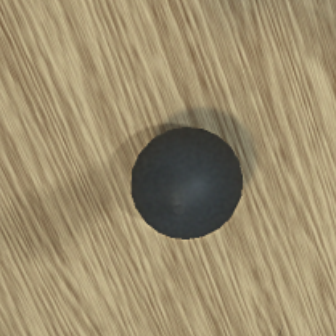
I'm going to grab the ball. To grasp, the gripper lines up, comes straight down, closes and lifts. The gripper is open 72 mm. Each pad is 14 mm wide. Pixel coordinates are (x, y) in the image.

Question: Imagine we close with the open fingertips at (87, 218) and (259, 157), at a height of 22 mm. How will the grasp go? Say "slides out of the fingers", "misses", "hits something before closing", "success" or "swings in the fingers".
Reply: success
